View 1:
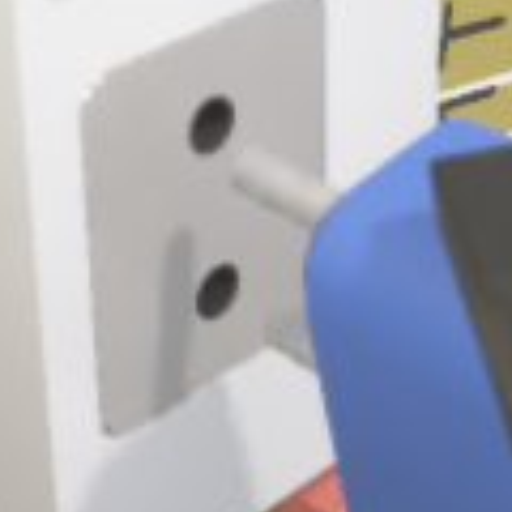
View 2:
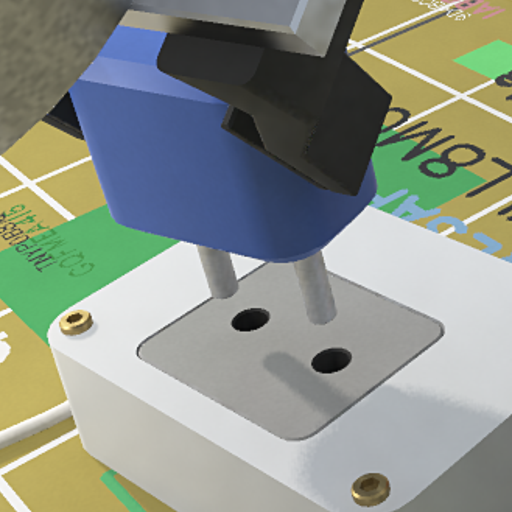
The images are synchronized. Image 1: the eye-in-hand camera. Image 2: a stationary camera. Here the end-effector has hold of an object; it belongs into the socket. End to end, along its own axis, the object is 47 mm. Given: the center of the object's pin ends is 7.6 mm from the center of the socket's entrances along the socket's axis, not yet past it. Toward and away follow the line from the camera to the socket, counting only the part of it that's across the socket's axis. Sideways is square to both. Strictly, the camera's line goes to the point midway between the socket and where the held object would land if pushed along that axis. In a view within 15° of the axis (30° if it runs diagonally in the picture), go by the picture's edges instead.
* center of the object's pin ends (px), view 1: (260, 248)
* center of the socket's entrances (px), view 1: (215, 210)
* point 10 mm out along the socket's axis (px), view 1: (290, 251)
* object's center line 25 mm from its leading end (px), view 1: (474, 369)
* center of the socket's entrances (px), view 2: (290, 339)
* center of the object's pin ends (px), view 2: (273, 304)
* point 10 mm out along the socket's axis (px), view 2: (278, 287)
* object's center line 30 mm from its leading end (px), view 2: (226, 136)
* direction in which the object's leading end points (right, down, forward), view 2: [0.12, 0.86, 0.49]
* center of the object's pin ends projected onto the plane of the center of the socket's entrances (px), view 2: (282, 344)
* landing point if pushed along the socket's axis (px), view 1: (203, 217)
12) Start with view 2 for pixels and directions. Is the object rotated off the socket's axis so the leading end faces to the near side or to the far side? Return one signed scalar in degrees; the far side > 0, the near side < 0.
0
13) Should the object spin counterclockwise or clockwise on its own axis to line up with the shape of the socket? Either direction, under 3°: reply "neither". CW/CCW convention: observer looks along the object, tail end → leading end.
clockwise
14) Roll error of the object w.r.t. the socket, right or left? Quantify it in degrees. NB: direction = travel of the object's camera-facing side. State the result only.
right, 11°
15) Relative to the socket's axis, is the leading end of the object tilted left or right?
right
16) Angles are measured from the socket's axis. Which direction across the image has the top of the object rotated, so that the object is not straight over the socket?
Left
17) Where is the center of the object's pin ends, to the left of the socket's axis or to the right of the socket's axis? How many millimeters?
left, 1.3 mm
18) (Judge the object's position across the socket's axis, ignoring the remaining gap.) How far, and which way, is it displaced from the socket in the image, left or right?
1.3 mm left
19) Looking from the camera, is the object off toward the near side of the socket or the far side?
Near side
